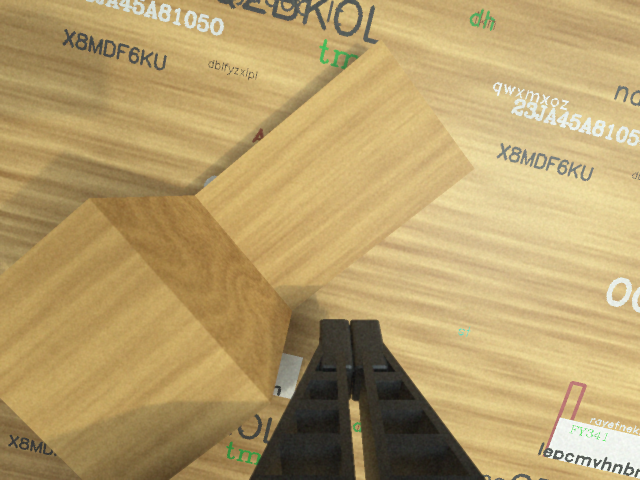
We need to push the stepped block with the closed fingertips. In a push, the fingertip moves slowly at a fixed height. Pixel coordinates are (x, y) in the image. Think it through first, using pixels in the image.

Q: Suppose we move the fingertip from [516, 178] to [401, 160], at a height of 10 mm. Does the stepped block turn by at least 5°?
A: Center of mass: [219, 274]
Looking along the push, its line passes 49 mm right of the center of mass.
Pushing on the right turns it counterclockwise.
Answer: Yes
